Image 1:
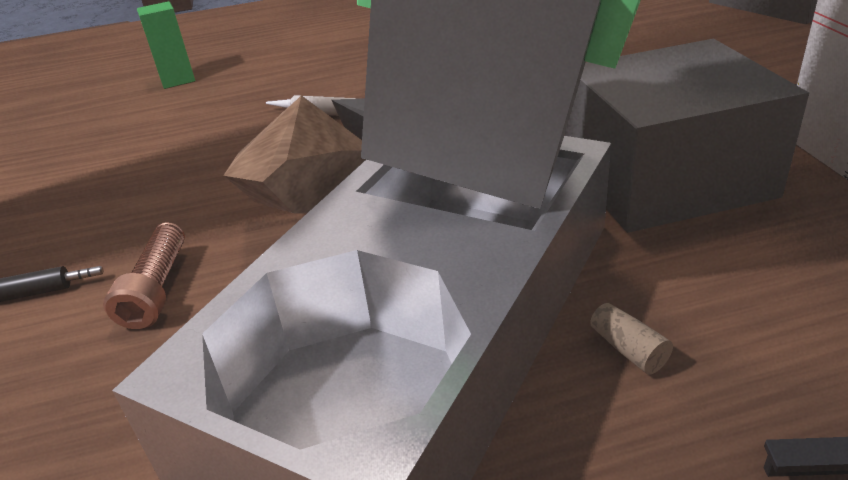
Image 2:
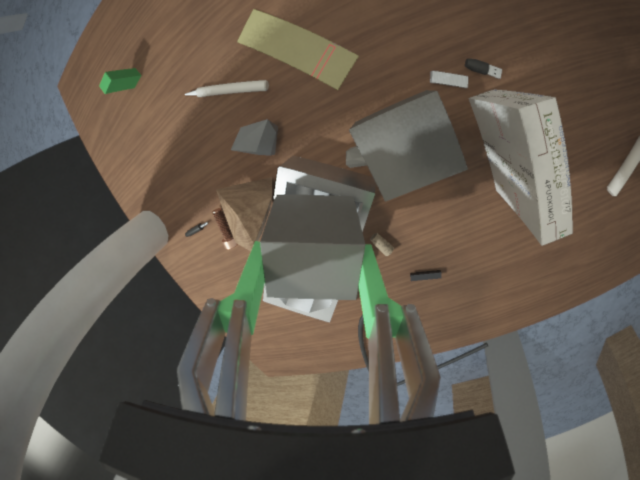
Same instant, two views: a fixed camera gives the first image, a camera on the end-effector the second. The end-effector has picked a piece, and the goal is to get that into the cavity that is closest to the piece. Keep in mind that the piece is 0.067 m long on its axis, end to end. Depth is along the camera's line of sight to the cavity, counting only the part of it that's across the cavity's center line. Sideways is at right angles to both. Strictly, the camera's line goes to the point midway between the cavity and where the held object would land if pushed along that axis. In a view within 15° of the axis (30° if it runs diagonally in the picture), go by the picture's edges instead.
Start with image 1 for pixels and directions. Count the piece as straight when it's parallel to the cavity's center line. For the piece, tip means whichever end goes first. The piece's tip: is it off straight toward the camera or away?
Away, by 4°.

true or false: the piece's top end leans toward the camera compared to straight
true

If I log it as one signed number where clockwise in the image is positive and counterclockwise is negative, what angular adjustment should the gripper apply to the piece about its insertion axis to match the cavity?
10°

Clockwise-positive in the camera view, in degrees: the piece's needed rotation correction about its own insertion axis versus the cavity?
10°

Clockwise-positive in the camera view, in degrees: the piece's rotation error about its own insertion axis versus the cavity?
-10°

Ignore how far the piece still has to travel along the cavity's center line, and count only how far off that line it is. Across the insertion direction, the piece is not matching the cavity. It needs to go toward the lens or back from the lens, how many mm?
Toward the lens, 2.1 mm.

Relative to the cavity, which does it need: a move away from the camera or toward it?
toward

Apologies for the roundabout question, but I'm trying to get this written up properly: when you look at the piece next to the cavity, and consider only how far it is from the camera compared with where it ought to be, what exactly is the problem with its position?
It's too far from the camera

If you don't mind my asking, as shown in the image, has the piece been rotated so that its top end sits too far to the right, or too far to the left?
Its top end sits 12° too far to the right.

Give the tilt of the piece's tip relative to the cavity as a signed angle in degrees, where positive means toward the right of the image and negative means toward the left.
-12°

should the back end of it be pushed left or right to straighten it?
left

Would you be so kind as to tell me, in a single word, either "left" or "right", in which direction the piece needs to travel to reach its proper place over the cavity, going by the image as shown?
right

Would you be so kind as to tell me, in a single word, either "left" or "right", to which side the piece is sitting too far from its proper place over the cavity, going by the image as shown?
left

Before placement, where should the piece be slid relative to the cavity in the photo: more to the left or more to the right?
It should be slid more to the right.
